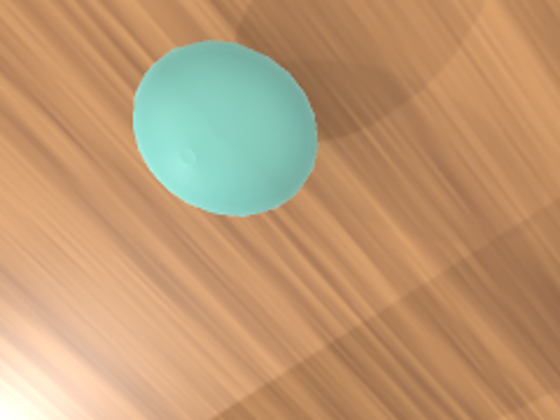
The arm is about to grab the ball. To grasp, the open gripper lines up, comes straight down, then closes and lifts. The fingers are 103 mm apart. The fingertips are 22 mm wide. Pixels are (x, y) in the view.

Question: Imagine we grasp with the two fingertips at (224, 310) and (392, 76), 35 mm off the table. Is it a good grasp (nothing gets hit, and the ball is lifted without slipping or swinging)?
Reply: No.
